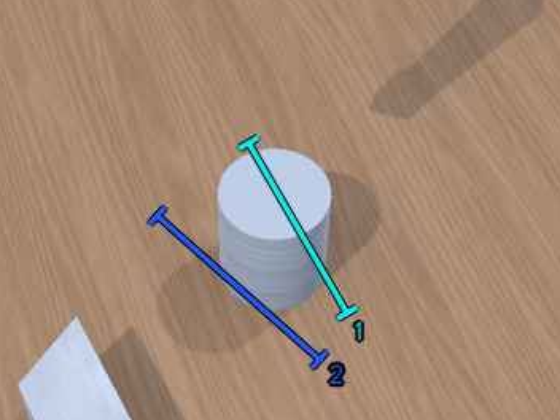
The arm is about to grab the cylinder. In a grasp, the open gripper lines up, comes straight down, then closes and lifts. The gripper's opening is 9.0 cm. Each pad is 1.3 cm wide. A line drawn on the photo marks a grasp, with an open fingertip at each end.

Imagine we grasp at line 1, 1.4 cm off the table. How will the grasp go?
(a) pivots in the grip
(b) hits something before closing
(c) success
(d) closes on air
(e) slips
c
